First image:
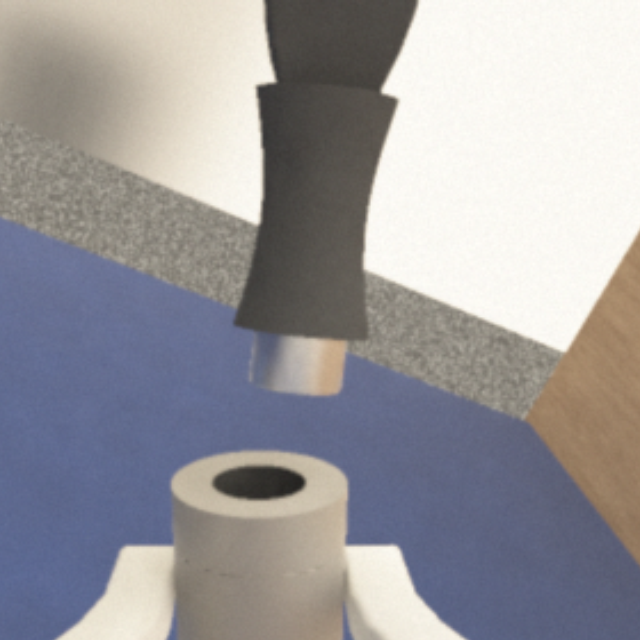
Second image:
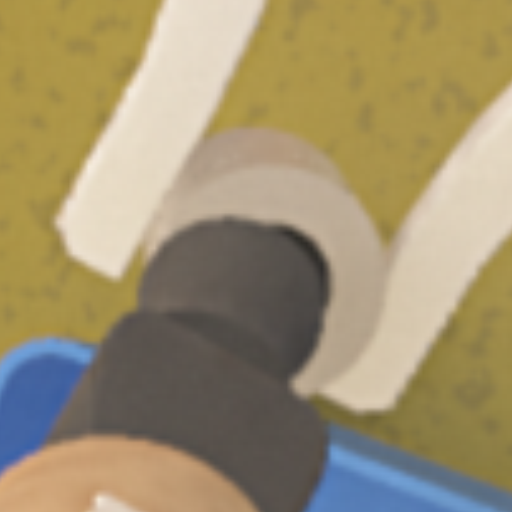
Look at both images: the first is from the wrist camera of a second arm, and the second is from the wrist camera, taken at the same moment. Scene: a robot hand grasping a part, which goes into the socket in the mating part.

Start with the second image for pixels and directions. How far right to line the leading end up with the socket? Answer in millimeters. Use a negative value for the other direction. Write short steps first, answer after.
Leading end at (239,287), socket at (268,286)
Gap along the axis ≈ 12.0 mm
Pushed straight in, it lands at (230,260)
Its miss has a component of 38.5 px left
Scale that way ≈ 11.15 px/mm
Offset = 38.5 / 11.15 = 3.5 mm
Final answer: 3.5

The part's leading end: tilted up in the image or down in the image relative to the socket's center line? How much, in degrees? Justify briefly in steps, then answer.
Leading end at (239,287)
30 mm back along its center line: (193,404)
If it were straight, that would be at (264,370)
The difference has a component of 36.5 px down in the image
At about 13.37 px/mm, that's 36.5 / 13.37 = 2.7 mm
Its tail end leans asin(2.7 / 30) = 5° that way, so its leading end points up in the image
Final answer: Up, 5°

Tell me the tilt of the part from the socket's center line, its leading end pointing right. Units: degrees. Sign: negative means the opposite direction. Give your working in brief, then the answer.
Leading end at (239,287)
30 mm back along its center line: (193,404)
If it were straight, that would be at (264,370)
The difference has a component of 69.5 px left
At about 13.58 px/mm, that's 69.5 / 13.58 = 5.1 mm
Its tail end leans asin(5.1 / 30) = 10° that way, so its leading end points right
Final answer: 10

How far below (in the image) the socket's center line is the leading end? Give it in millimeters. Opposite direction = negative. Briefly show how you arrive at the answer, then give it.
Leading end at (239,287), socket at (268,286)
Gap along the axis ≈ 12.0 mm
Pushed straight in, it lands at (230,260)
Its miss has a component of 26.2 px up in the image
Scale that way ≈ 11.14 px/mm
Offset = 26.2 / 11.14 = 2.4 mm
Final answer: -2.4

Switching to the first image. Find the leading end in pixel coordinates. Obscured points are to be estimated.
(294,387)

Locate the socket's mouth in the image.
(259,482)

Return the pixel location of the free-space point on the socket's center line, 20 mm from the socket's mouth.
(258,318)

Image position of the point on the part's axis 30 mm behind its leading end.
(325,113)

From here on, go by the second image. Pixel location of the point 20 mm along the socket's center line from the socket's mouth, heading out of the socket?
(286,335)

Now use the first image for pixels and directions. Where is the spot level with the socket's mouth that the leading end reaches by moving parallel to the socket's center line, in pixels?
(293,483)
